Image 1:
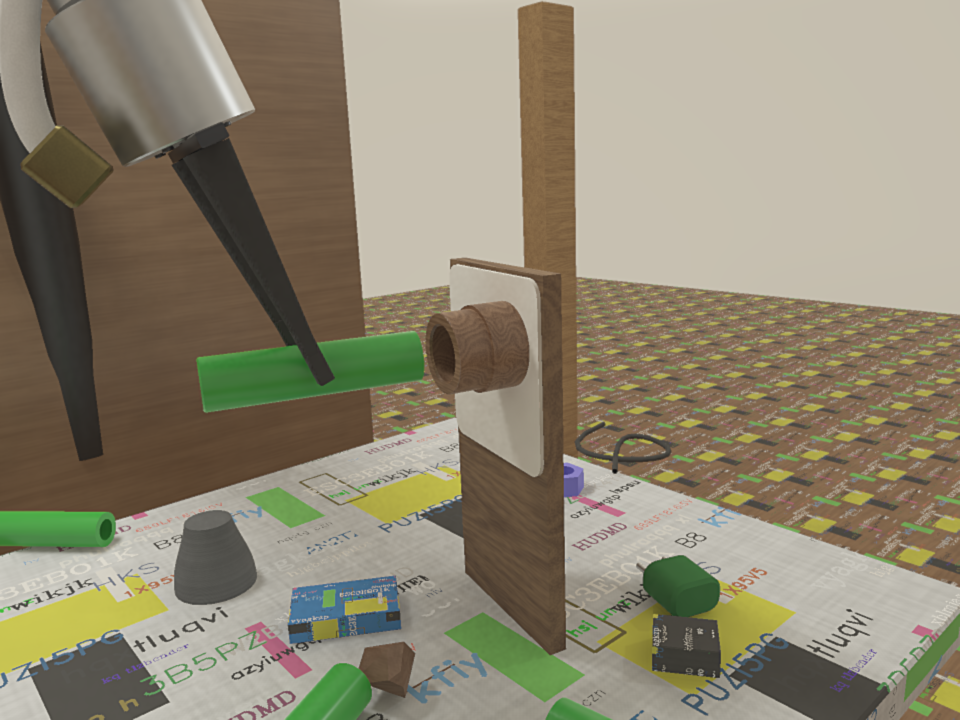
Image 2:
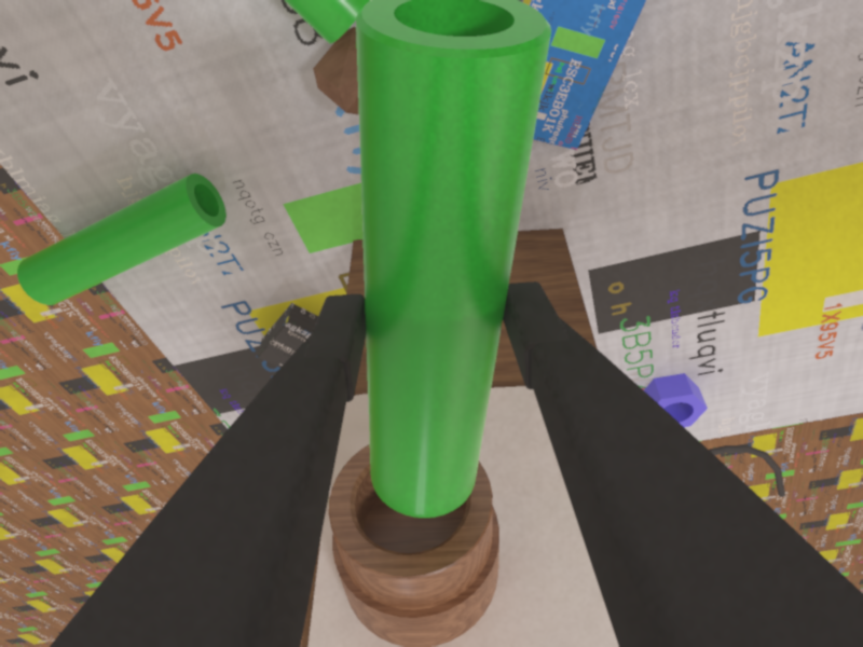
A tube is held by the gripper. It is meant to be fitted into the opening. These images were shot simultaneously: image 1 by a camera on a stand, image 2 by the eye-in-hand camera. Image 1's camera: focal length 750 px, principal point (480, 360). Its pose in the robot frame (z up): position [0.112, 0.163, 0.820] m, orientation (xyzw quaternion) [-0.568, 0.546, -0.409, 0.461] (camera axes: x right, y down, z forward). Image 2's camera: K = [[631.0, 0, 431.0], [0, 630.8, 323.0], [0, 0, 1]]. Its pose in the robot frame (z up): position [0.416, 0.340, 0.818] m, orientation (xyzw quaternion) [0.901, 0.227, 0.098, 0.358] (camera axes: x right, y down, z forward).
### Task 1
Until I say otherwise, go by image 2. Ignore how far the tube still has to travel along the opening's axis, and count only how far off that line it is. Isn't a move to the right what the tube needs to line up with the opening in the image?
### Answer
No
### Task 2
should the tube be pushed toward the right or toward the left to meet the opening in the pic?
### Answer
toward the left
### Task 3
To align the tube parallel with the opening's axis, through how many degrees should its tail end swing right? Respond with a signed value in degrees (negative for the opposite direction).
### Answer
-6
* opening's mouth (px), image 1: (441, 354)
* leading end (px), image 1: (416, 355)
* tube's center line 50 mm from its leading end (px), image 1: (317, 369)
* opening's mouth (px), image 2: (410, 497)
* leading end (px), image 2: (423, 469)
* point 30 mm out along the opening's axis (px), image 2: (399, 425)
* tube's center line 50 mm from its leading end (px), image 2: (433, 318)
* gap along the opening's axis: 12 mm
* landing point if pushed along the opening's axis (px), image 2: (426, 496)
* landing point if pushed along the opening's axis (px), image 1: (438, 352)
